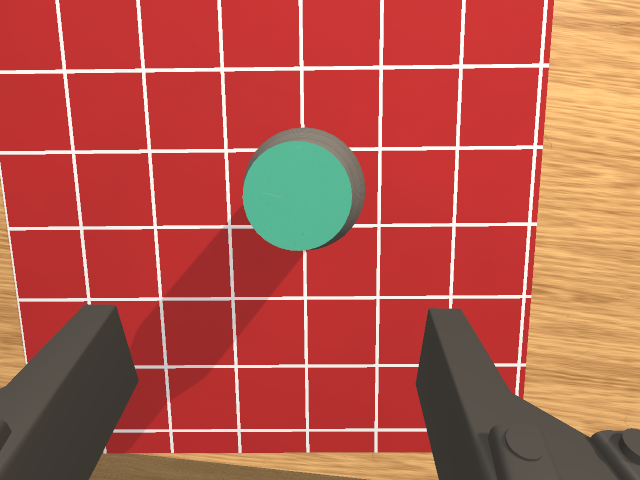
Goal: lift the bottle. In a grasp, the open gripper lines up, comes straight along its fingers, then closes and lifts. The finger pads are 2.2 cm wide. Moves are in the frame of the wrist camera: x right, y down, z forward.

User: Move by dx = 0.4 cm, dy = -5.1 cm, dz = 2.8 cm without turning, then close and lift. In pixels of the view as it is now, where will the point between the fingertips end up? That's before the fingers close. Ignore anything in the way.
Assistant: [299, 137]

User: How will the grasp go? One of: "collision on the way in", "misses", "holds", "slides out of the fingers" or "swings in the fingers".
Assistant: holds

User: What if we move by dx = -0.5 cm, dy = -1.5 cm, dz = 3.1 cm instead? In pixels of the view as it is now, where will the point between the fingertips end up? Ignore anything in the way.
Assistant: [268, 267]

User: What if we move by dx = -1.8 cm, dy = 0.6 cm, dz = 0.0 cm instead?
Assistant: [191, 375]
